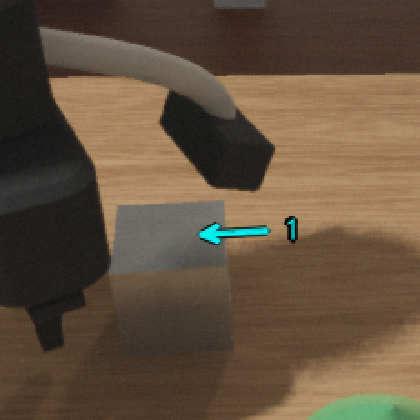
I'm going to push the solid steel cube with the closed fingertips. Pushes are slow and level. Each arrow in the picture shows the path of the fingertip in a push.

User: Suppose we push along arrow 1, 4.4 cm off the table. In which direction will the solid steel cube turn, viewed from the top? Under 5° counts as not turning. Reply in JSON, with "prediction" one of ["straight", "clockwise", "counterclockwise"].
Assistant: {"prediction": "counterclockwise"}

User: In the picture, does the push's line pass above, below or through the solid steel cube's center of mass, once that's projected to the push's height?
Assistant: Above it

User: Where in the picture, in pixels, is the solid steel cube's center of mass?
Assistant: [174, 277]

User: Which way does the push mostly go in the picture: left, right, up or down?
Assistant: left
